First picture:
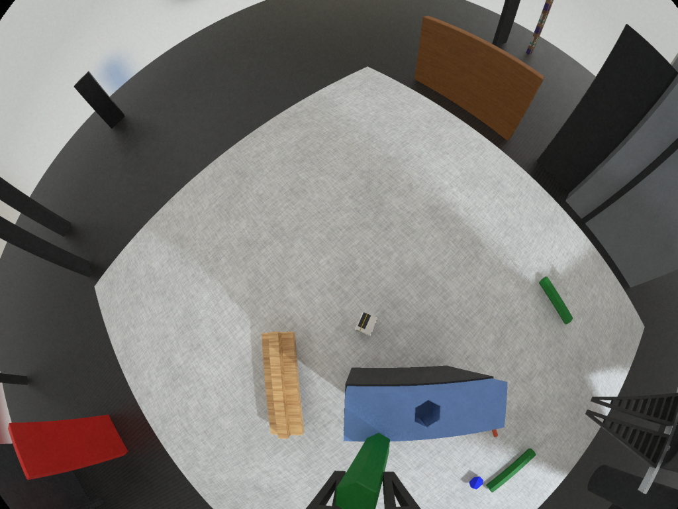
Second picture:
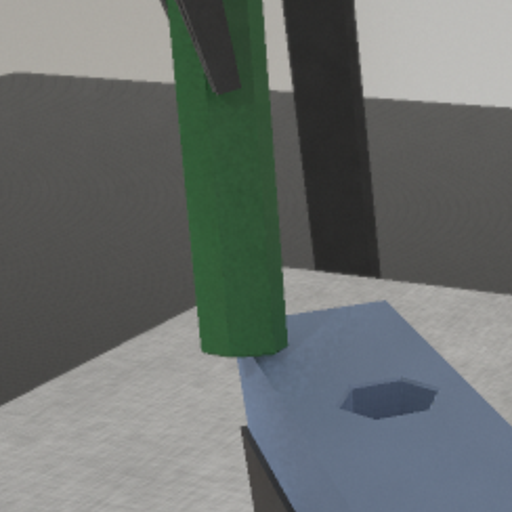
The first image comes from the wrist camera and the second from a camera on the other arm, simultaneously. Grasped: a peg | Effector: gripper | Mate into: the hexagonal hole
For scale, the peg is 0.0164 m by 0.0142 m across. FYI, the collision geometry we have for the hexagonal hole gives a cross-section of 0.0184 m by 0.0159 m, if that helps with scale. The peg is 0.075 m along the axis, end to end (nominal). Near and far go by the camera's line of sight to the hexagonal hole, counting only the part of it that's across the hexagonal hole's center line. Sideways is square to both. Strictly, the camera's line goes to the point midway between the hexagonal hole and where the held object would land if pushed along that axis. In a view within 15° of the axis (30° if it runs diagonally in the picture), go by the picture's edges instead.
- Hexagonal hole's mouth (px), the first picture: (427, 414)
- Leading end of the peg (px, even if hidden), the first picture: (378, 444)
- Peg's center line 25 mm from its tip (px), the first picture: (373, 457)
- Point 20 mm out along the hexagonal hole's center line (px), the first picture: (436, 423)
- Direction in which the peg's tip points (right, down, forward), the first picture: [0.23, 0.40, 0.89]
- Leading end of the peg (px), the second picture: (245, 350)
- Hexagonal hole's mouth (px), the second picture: (388, 397)
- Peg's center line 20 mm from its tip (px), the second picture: (236, 243)
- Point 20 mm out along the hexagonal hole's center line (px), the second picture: (378, 288)
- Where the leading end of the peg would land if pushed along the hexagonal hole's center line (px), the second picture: (246, 358)
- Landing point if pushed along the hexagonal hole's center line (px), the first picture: (377, 443)
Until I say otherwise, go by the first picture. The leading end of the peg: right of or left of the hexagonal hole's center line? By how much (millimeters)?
35.4 mm left
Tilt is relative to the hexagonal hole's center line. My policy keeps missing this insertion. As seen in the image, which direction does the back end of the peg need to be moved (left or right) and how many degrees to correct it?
Right, 6 degrees
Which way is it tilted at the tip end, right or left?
right
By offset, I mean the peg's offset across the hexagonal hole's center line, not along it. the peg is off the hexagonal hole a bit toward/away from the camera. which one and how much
away, 4.0 mm
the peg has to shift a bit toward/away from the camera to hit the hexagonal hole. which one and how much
toward, 4.0 mm
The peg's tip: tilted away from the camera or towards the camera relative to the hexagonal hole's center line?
Away
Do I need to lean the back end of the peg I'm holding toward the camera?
No.
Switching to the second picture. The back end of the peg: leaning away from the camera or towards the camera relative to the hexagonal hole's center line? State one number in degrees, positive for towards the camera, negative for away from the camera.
-10
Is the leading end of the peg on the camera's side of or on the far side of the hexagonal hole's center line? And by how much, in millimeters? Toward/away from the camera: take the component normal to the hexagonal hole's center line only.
25.7 mm to the far side
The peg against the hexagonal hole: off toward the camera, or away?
away
